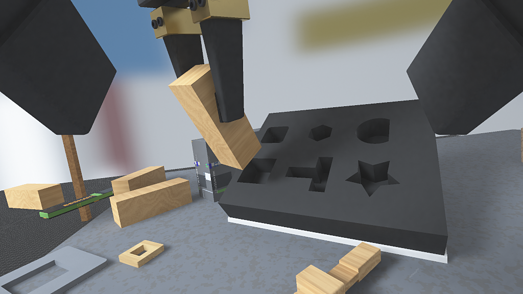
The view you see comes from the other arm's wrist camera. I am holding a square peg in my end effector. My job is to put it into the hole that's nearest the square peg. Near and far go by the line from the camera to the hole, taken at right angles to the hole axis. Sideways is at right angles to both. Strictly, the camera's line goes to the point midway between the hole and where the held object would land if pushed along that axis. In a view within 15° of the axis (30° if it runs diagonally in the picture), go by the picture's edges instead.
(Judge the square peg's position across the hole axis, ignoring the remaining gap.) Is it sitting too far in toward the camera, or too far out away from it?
Too far in toward the camera

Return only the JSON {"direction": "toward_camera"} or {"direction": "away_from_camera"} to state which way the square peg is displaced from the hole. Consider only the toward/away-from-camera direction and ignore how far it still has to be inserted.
{"direction": "toward_camera"}

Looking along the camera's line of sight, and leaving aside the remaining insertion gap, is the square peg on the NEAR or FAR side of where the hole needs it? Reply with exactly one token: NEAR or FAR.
NEAR

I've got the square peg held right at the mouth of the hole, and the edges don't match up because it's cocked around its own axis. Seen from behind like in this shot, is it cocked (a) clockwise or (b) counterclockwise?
a

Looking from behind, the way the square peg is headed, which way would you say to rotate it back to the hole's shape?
Counterclockwise.

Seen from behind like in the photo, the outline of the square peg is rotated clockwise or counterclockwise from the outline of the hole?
clockwise

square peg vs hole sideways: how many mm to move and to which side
5.5 mm, right

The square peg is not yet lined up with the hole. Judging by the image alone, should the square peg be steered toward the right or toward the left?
Toward the right

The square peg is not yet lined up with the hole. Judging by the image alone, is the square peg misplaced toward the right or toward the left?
Toward the left
